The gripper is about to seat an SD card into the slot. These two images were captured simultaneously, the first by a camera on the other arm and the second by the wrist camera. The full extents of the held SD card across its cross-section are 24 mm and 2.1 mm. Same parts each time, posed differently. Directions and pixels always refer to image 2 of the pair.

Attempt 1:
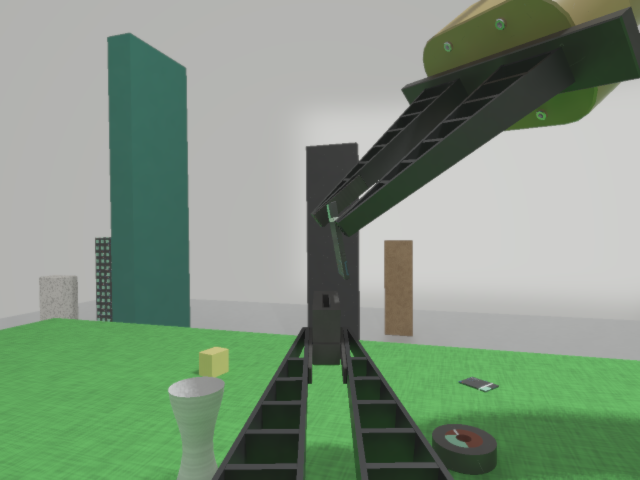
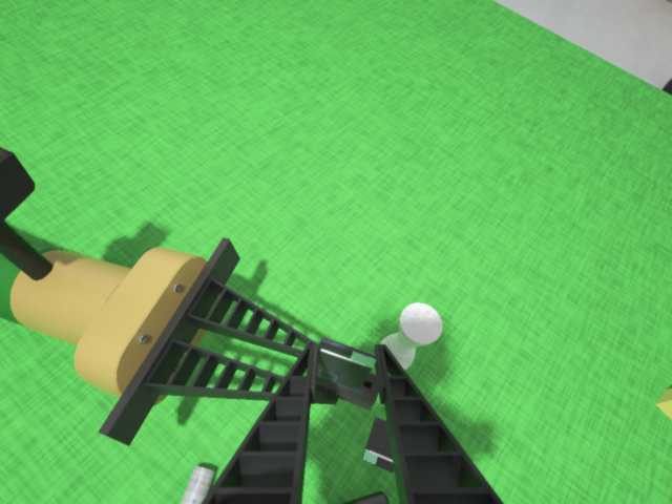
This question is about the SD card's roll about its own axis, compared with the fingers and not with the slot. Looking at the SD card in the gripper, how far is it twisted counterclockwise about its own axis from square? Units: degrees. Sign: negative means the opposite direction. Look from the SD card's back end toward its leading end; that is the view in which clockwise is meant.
-16
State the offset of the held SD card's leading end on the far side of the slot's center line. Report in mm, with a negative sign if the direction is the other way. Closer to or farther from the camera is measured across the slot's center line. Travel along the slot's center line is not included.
-7
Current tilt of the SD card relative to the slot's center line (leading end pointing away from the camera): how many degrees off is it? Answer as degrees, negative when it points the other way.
-10
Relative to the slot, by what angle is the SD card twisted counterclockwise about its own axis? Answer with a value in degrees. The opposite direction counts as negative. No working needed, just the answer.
4
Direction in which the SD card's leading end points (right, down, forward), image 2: [-0.18, 0.65, 0.74]

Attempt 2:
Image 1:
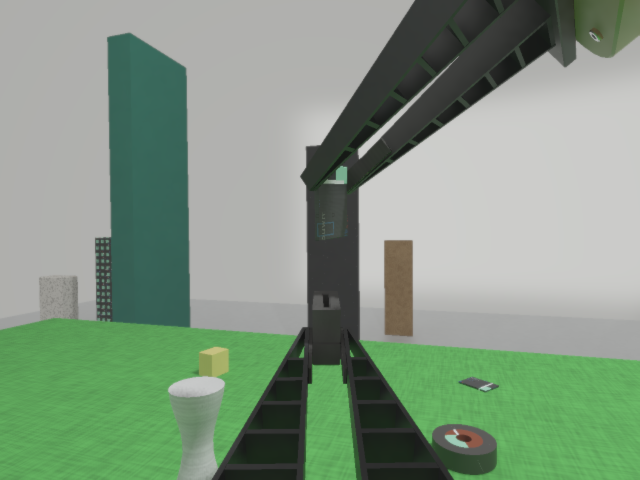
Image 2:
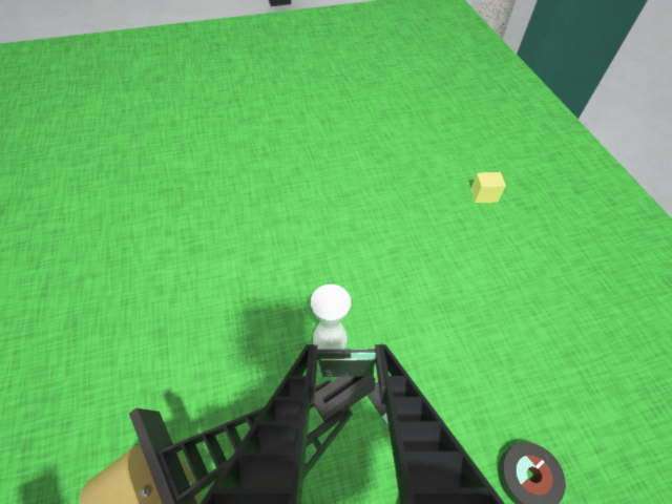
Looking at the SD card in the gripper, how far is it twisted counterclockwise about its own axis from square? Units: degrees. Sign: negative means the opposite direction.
0
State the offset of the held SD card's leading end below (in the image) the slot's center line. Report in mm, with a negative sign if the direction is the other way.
1
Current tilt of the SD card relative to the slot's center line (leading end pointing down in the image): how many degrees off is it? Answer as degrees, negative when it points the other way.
0
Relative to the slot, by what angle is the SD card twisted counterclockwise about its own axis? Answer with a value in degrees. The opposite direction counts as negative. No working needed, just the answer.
-33
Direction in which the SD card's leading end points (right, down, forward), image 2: [0.05, 0.54, 0.84]

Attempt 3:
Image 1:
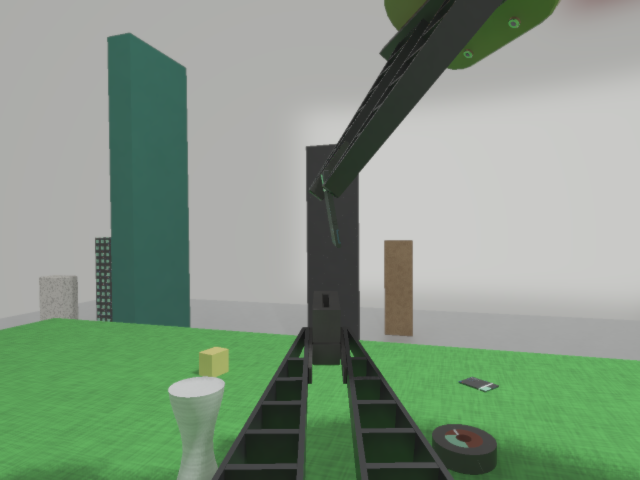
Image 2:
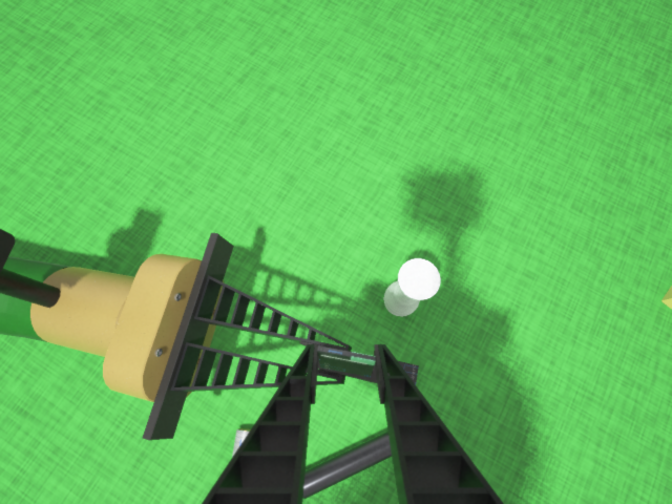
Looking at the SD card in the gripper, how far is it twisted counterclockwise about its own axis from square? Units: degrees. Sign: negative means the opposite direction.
-11
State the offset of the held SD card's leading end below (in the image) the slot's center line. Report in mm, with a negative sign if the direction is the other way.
5
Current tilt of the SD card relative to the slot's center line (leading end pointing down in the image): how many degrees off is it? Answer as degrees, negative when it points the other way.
9
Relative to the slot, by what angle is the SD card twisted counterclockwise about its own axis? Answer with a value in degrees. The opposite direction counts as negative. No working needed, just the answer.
3
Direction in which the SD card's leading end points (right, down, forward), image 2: [0.01, 0.46, 0.89]

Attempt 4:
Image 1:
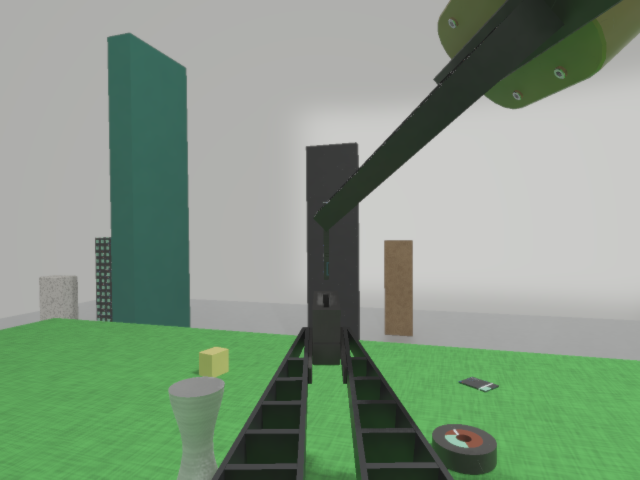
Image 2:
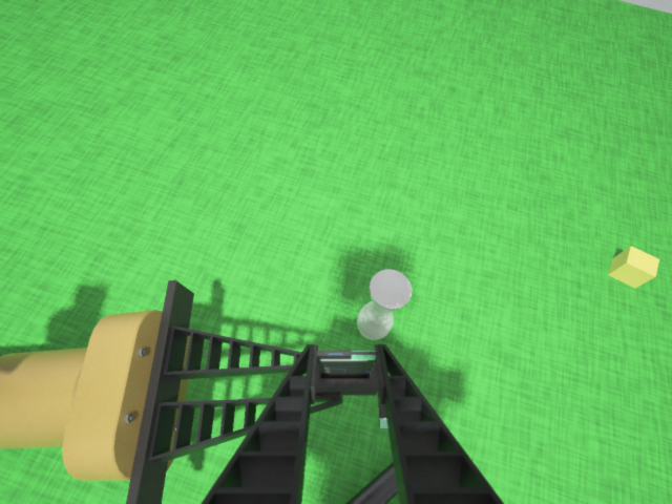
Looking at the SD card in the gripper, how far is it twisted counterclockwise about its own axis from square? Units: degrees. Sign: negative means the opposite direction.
0
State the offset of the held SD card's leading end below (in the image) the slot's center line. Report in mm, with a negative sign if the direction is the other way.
0
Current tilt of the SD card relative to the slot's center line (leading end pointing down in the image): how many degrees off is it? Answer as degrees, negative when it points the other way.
0
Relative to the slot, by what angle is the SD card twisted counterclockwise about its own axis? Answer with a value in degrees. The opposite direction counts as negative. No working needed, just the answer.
0
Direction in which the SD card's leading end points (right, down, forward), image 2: [0.01, 0.46, 0.89]
